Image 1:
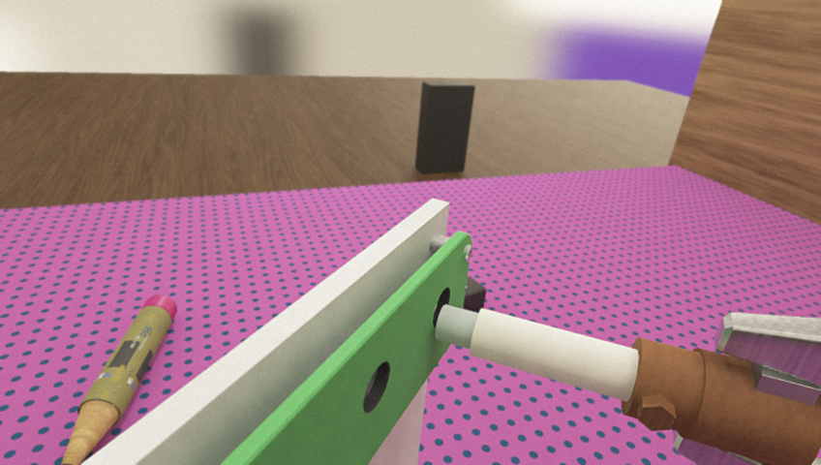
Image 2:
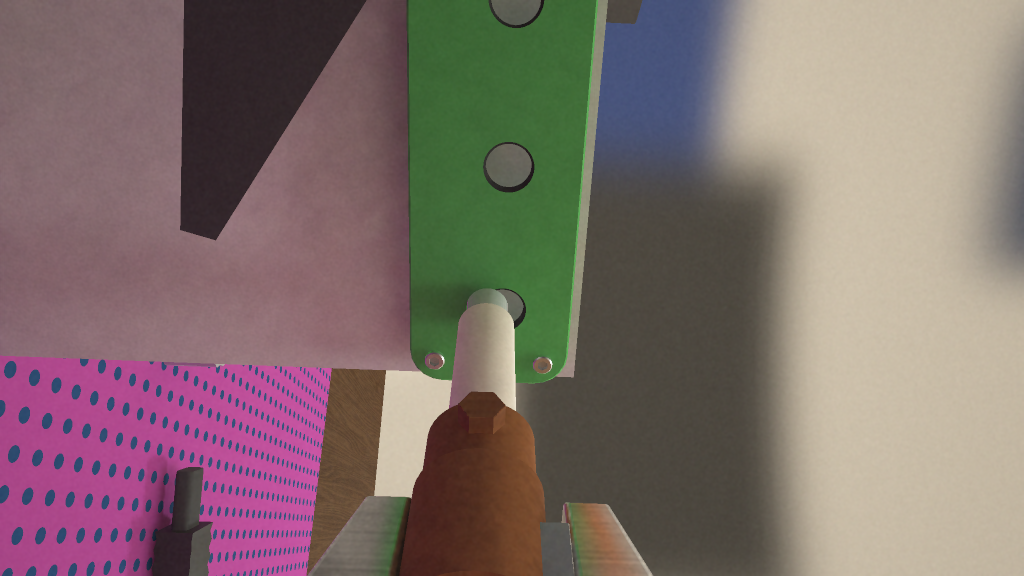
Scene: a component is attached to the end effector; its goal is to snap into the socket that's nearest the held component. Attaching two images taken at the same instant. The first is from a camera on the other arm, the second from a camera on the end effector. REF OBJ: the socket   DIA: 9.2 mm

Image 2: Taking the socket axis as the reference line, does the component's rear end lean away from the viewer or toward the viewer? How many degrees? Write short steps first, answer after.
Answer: Leading end at (487, 305)
50 mm back along its center line: (479, 474)
If it were straight, that would be at (477, 445)
The difference has a component of 30.3 px away from the viewer
At about 5.66 px/mm, that's 30.3 / 5.66 = 5.4 mm
Its rear end leans asin(5.4 / 50) = 6° that way, so its leading end points toward the viewer
So: away, 6 degrees
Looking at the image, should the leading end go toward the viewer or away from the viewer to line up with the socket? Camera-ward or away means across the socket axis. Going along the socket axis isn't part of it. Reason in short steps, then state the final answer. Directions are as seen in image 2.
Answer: Image 2: leading end at (487, 305), socket at (502, 310)
Image 1: leading end at (440, 321), socket at (441, 307)
Let g be the gap along the axis, d the offset away from image 2's camera, and s the offset to the right in image 2
s ≈ -3.3 mm
In image 2 it looks -1.0 mm out along the axis: 0.41 g + 0.91 d + 0.02 s = -1.0
In image 1 it looks 0.8 mm out along the axis: 0.96 g + 0.22 d - 0.16 s = 0.8
Solving: g = 0.6 mm, d = -1.3 mm
So: away
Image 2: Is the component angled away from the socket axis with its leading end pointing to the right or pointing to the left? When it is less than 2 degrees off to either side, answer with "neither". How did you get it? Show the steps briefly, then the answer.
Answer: Leading end at (487, 305)
50 mm back along its center line: (479, 474)
If it were straight, that would be at (477, 445)
The difference has a component of 3.1 px to the right
At about 6.83 px/mm, that's 3.1 / 6.83 = 0.5 mm
Its rear end leans asin(0.5 / 50) = 1° that way, so its leading end points to the left
So: neither
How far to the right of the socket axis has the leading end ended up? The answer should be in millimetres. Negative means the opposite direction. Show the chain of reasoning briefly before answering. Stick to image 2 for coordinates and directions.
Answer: Leading end at (487, 305), socket at (502, 310)
Gap along the axis ≈ 0.6 mm
Pushed straight in, it lands at (487, 304)
Its miss has a component of 15.4 px to the left
Scale that way ≈ 4.68 px/mm
Offset = 15.4 / 4.68 = 3.3 mm
So: -3.3
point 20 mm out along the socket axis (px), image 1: (522, 335)
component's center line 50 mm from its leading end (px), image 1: (664, 384)
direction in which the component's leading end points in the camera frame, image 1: [-0.93, -0.22, 0.29]
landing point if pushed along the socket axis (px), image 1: (438, 320)
